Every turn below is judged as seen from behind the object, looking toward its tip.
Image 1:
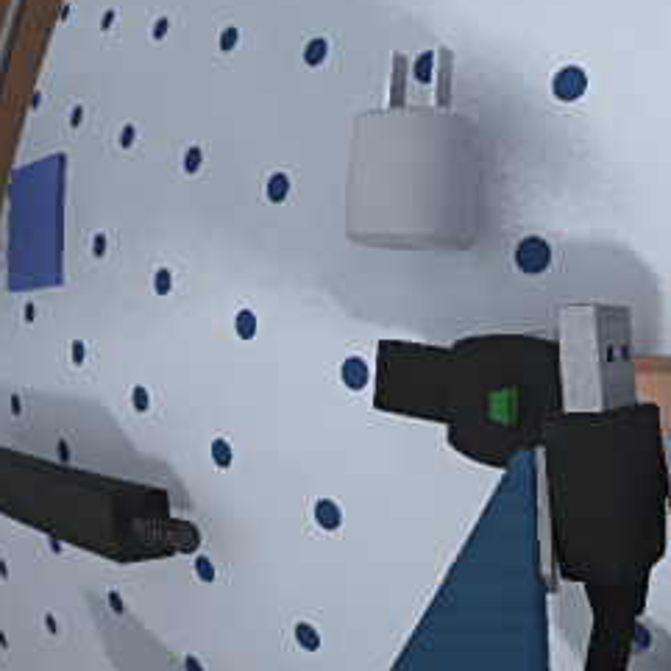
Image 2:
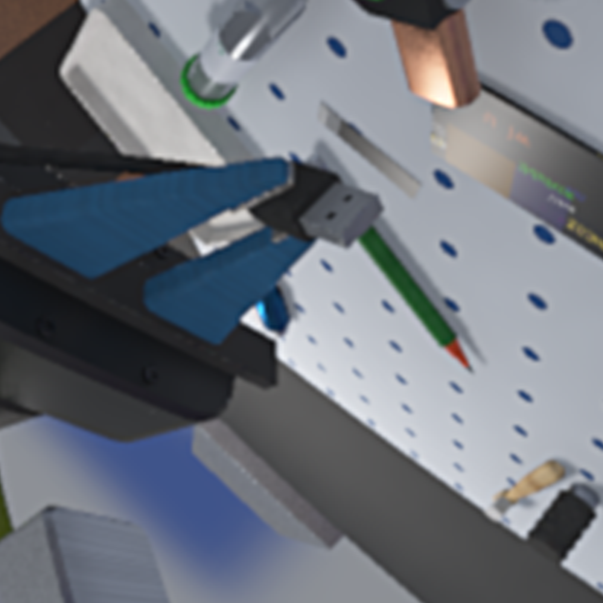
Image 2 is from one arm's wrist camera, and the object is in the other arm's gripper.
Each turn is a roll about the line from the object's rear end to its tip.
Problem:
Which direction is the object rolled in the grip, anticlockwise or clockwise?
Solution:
anticlockwise
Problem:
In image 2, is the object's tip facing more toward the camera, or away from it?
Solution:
toward
